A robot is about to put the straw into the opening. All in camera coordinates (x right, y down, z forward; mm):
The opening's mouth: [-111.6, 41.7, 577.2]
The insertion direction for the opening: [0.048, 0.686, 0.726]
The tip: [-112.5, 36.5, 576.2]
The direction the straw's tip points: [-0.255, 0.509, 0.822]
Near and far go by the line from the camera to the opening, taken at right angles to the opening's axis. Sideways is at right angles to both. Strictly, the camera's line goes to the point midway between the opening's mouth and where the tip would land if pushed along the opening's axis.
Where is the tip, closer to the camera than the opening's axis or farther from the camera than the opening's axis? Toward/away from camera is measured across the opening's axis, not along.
Farther
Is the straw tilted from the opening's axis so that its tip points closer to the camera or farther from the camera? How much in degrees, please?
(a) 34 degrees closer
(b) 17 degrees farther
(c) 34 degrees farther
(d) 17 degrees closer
b
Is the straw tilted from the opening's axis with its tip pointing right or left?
Left
